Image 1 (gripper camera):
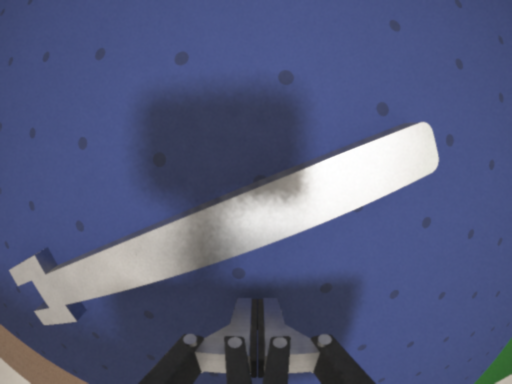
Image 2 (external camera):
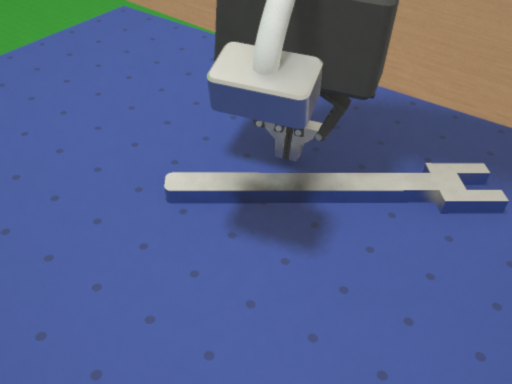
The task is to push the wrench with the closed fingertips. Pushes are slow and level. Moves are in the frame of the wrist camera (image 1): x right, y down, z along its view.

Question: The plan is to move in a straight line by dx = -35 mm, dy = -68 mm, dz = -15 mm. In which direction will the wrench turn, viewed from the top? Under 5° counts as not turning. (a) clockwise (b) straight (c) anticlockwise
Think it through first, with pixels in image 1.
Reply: The push goes from (257, 309) to (157, 141).
In image 1, it goes mostly up.
The center of mass is at (134, 259).
The push's line passes right of the center of mass.
Pushing up, right of the center of mass, turns it counterclockwise.
Answer: c

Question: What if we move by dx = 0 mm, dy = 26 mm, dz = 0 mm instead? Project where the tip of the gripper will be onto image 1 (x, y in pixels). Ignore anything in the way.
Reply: (257, 354)
